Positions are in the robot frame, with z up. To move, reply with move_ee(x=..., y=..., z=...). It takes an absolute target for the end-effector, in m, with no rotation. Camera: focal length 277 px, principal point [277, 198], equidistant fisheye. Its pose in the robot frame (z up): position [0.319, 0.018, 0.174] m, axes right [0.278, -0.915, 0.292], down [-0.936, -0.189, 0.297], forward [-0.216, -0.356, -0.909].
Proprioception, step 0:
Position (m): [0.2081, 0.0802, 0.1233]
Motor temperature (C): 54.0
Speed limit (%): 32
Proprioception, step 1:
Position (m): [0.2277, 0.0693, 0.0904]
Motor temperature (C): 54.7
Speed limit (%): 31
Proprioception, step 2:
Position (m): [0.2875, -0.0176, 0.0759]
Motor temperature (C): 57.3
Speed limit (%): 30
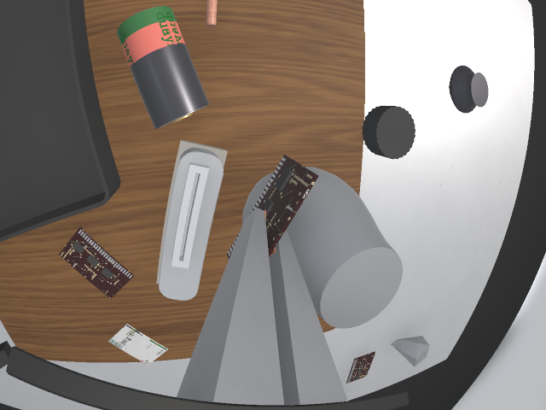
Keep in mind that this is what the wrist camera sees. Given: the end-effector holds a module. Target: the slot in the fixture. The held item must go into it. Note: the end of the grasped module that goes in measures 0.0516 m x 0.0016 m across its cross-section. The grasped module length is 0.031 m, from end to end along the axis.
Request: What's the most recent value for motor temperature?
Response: 57.3 C
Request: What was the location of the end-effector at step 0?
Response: [0.2081, 0.0802, 0.1233]
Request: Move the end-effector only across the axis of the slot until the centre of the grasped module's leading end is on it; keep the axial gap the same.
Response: move_ee(x=0.2639, y=0.0077, z=0.0759)
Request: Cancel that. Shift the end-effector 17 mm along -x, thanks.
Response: move_ee(x=0.2705, y=-0.0176, z=0.0759)
